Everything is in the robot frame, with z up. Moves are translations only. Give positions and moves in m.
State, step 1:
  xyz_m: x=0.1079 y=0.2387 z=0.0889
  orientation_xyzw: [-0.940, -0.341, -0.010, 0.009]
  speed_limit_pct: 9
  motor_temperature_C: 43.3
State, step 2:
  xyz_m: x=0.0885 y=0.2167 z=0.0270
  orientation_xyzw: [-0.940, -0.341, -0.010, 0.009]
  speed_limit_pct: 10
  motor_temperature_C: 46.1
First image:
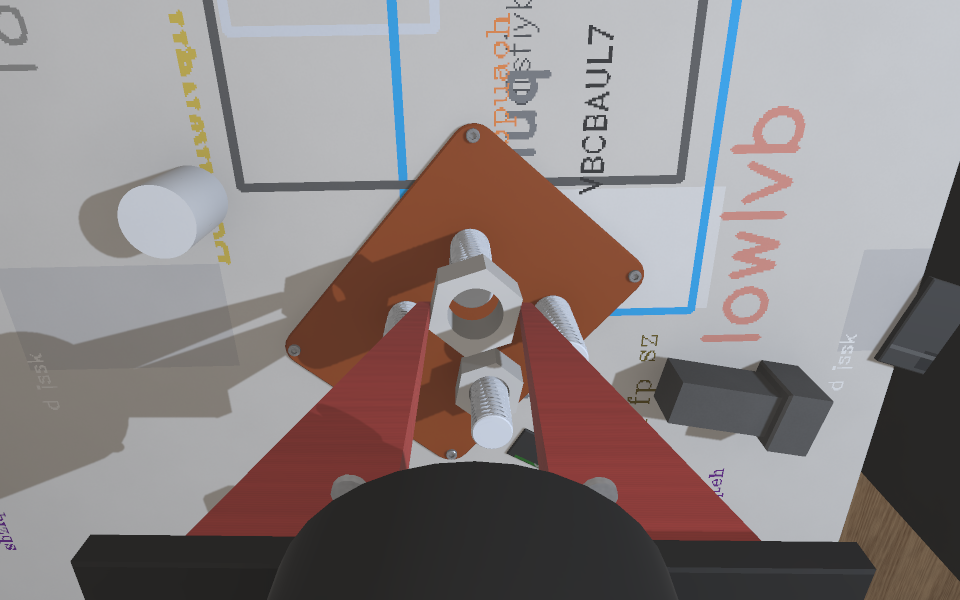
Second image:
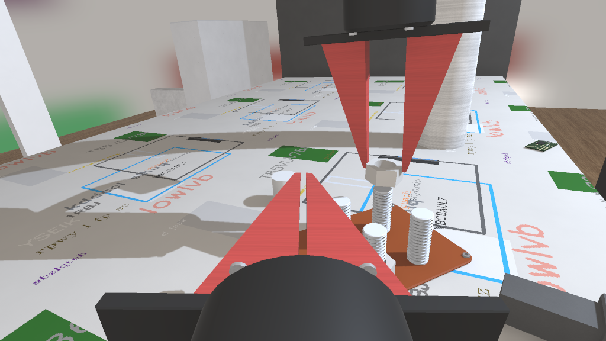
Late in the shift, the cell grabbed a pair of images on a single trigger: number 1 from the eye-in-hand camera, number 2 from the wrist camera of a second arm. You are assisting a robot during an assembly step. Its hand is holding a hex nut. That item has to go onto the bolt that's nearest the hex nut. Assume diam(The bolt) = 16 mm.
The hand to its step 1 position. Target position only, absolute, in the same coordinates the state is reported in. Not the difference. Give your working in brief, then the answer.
Now at x=0.0885 y=0.2167 z=0.0270
Move by x=0.0194 y=0.0220 z=0.0619
x: 0.0885 + 0.0194 = 0.1079
y: 0.2167 + 0.0220 = 0.2387
z: 0.0270 + 0.0619 = 0.0889
=> x=0.1079 y=0.2387 z=0.0889
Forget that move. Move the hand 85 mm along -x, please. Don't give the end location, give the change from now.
x=-0.0850 y=0.0000 z=0.0000
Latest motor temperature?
46.1 C
